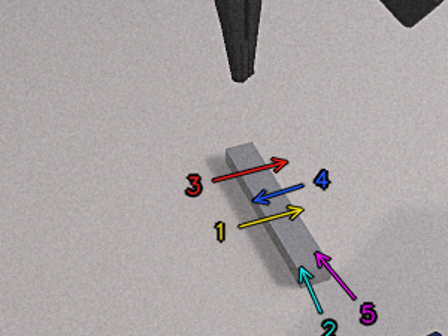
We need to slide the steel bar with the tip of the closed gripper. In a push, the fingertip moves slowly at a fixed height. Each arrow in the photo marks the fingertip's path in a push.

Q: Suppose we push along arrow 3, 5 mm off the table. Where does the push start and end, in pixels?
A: From (213, 180) to (285, 162)

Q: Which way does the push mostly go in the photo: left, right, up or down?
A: right

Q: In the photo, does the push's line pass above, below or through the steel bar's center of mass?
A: Above it

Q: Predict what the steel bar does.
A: It slides, and turns clockwise by about 30° (seen from above).
